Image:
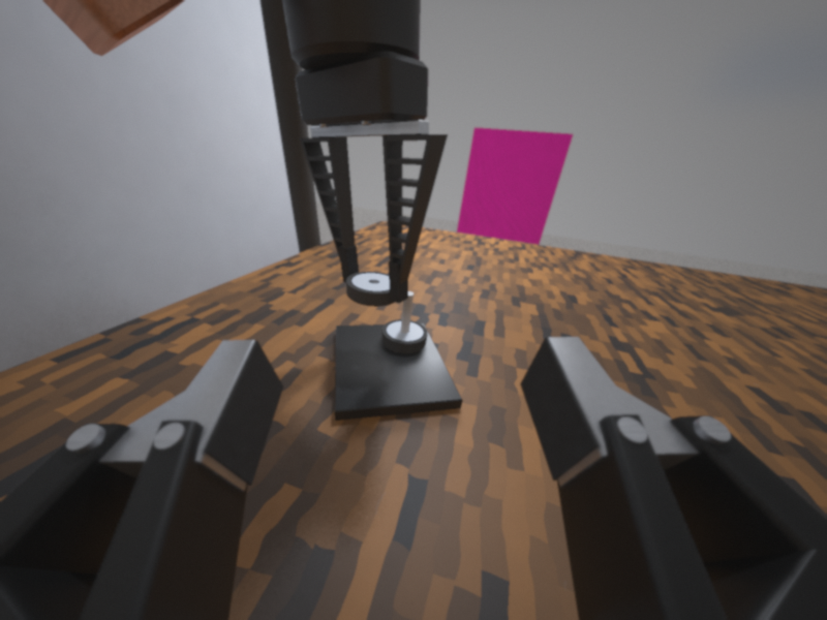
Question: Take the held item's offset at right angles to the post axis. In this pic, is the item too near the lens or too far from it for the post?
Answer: Too near
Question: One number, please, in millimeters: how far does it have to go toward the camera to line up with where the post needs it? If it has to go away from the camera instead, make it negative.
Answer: -17 mm
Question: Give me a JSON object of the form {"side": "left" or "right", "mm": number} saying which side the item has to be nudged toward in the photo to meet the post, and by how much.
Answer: {"side": "right", "mm": 28}
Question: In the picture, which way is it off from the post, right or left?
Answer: left
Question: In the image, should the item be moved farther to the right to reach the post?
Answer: Yes
